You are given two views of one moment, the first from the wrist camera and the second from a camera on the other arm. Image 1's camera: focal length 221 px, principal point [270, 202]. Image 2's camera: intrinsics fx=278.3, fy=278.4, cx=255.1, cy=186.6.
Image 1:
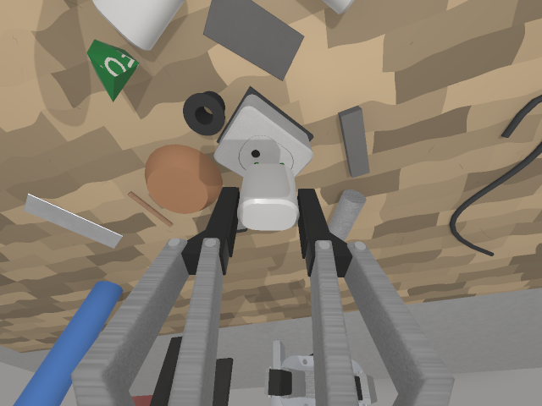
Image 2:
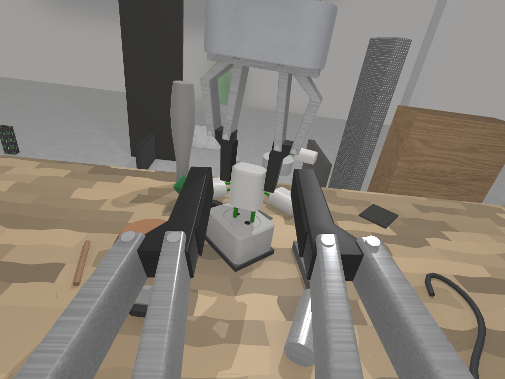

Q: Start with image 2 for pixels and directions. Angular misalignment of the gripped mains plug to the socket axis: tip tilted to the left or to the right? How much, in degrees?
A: 0°
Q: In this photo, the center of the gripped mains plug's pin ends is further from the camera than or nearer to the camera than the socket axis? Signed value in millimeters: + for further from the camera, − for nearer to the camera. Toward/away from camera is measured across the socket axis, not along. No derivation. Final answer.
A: -3.3
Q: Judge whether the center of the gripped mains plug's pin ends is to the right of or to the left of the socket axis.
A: Right
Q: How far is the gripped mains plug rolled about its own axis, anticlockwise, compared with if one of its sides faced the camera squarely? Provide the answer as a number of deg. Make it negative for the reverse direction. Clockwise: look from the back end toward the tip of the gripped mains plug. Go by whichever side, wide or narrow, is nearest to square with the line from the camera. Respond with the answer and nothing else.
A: -14
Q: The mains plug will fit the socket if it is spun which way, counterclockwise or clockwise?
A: clockwise
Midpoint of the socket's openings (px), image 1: [266, 160]
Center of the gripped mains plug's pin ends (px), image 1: [269, 164]
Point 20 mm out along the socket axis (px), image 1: [265, 174]
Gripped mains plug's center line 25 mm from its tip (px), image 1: [268, 183]
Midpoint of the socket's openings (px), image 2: [241, 218]
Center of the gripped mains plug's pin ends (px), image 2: [243, 219]
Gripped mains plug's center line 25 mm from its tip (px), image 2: [246, 198]
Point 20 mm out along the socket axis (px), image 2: [244, 202]
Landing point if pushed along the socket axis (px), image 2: [243, 220]
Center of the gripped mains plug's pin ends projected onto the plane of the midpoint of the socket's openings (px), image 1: [269, 164]
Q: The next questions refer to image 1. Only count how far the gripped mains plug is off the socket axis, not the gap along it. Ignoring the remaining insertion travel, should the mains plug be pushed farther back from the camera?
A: No.
